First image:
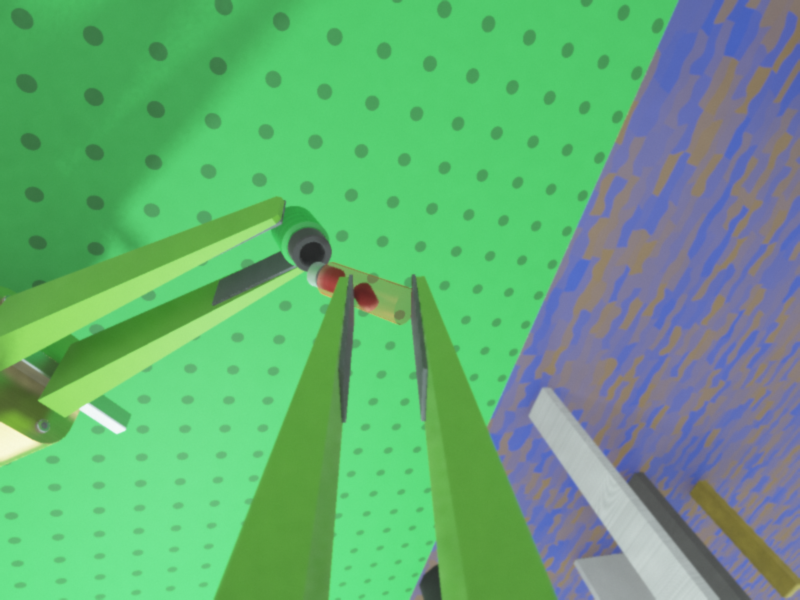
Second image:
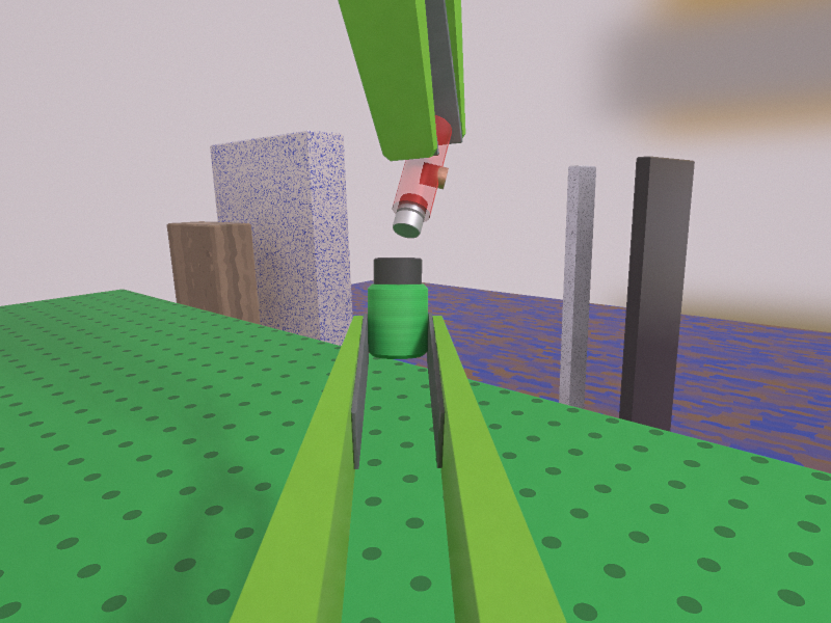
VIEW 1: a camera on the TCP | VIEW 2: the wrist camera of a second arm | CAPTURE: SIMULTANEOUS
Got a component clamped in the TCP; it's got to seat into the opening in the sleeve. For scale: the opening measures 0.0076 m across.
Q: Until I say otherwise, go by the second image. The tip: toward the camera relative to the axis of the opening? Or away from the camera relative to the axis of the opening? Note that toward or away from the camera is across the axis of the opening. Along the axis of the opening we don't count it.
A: Toward
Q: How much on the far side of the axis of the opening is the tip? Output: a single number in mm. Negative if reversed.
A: -2.6
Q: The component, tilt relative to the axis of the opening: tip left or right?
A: Left
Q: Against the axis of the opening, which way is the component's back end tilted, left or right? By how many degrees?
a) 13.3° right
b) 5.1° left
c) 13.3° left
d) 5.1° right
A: a
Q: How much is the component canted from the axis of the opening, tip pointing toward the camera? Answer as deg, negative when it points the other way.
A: +26.5
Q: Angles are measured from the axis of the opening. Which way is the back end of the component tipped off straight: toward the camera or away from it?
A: The back end is tipped away from the camera.
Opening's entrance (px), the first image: (312, 254)
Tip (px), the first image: (315, 273)
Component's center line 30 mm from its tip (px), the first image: (400, 304)
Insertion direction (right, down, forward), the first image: [-0.41, -0.45, 0.79]
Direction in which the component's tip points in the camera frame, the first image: [-0.80, -0.29, 0.52]
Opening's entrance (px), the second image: (397, 258)
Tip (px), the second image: (406, 230)
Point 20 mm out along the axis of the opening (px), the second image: (397, 174)
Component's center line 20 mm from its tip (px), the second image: (424, 163)
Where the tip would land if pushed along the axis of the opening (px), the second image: (406, 257)
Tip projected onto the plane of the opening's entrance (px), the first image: (309, 264)
